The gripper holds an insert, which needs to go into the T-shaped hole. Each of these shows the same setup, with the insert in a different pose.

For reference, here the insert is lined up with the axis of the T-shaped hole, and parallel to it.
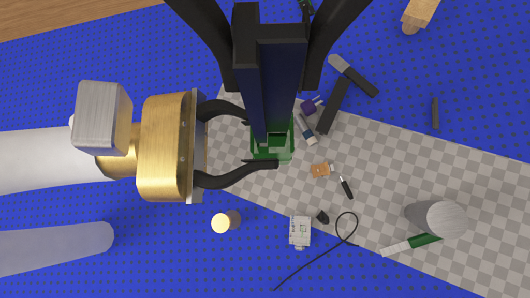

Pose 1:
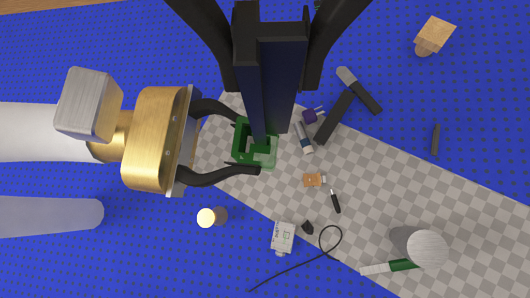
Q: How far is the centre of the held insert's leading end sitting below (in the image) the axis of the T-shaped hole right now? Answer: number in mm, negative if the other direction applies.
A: -4.0
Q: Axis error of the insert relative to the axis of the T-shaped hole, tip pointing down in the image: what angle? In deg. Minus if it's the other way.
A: 1
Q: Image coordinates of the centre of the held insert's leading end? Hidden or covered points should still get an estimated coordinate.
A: (271, 129)
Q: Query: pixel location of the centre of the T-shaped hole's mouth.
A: (255, 138)
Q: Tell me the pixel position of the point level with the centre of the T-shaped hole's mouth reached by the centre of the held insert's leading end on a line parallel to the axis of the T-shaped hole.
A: (271, 134)

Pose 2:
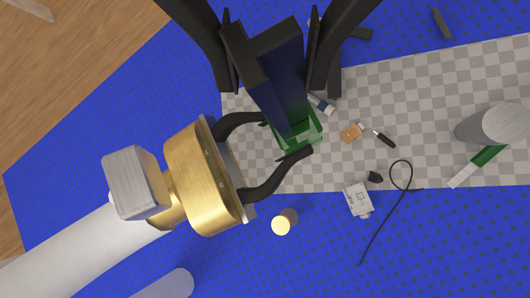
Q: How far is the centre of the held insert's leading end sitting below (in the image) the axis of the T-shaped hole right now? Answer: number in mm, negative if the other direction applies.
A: 0.1
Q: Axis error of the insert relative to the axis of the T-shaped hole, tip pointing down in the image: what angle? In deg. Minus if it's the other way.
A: 0
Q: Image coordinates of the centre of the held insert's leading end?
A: (292, 120)
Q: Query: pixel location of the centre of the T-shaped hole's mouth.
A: (292, 120)
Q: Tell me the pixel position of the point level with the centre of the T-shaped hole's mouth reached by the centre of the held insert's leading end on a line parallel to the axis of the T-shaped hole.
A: (292, 120)

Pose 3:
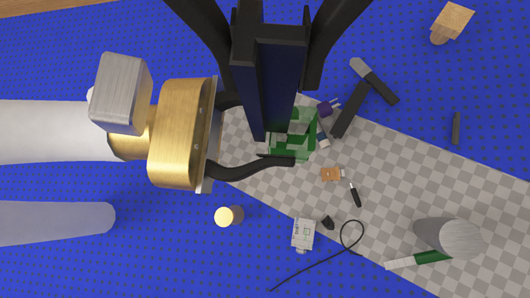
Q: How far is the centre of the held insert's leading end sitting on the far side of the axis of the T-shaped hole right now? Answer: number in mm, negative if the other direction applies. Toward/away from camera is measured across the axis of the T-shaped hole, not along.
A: -3.5
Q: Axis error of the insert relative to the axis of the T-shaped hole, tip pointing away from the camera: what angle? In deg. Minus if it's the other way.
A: 0
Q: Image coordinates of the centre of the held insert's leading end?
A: (271, 127)
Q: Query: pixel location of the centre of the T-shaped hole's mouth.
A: (293, 127)
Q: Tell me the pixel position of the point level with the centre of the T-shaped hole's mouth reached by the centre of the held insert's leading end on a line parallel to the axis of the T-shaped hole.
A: (271, 128)

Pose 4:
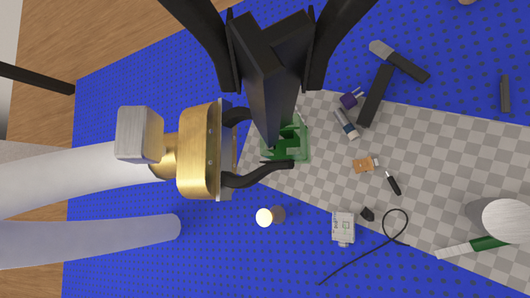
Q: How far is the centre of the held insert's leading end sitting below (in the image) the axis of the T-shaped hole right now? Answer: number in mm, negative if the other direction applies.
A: 0.0
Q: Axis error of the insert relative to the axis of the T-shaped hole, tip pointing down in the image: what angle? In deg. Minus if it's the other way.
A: 1
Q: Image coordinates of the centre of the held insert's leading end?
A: (274, 127)
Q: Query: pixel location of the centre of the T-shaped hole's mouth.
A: (279, 134)
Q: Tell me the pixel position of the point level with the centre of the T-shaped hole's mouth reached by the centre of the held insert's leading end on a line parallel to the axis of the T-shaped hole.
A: (281, 134)

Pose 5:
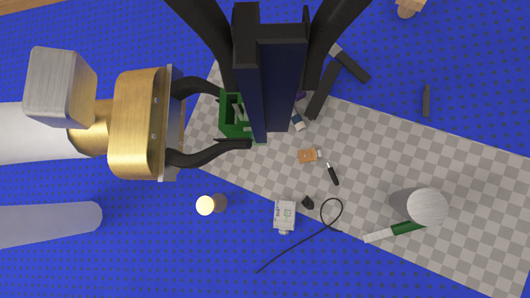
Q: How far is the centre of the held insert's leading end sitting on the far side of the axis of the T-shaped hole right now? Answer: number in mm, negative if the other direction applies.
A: -21.0
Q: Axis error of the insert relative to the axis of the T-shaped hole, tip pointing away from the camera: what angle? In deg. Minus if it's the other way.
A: -3
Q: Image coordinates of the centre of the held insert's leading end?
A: (271, 127)
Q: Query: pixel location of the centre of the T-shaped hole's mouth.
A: (241, 108)
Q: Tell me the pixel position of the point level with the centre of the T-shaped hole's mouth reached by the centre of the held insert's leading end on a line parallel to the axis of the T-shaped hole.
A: (271, 128)
